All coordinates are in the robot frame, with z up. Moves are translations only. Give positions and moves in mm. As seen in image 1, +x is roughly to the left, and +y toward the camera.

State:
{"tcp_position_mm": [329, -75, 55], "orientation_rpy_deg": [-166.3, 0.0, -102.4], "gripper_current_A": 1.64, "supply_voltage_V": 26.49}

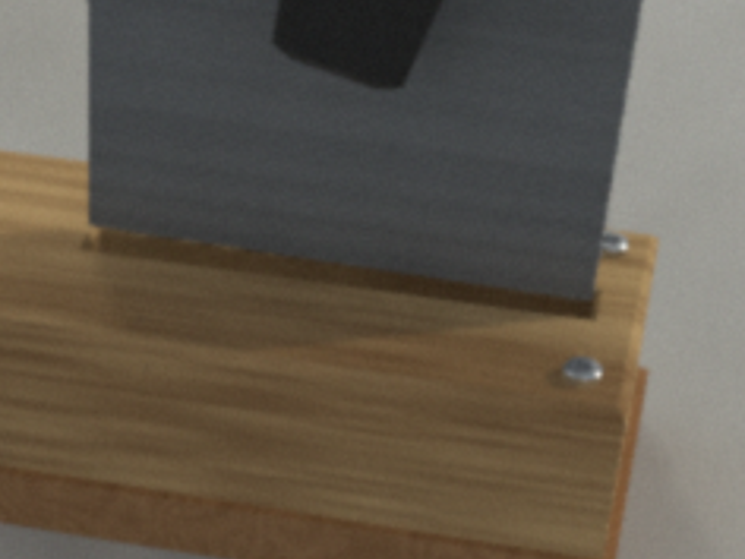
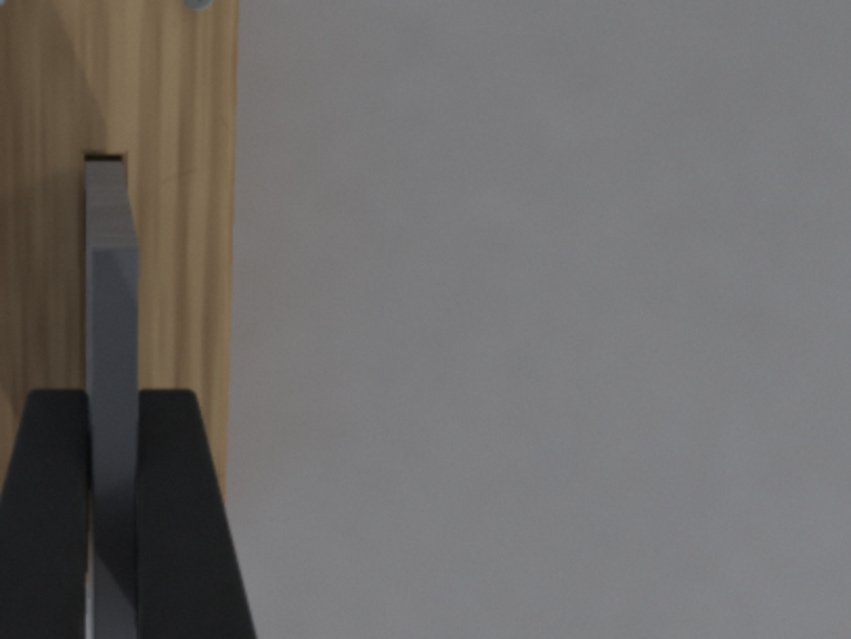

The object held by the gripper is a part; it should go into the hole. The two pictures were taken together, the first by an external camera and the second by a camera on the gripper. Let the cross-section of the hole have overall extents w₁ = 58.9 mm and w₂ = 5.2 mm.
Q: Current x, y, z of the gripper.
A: [329, -75, 55]

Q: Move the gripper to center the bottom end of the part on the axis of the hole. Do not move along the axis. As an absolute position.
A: [329, -75, 55]

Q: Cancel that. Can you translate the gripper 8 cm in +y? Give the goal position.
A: [329, 5, 55]
